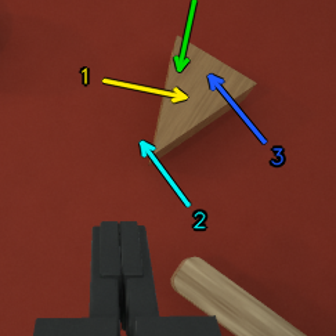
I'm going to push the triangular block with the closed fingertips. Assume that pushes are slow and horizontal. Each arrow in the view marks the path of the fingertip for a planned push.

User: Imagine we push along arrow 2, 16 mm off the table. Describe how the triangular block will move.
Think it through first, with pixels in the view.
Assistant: The push goes from (188, 204) to (142, 142).
In the view, it goes mostly up.
The center of mass is at (191, 98).
The push's line passes left of the center of mass.
Pushing up, left of the center of mass, turns it clockwise.
Answer: It slides, and turns clockwise by about 20° (seen from above).
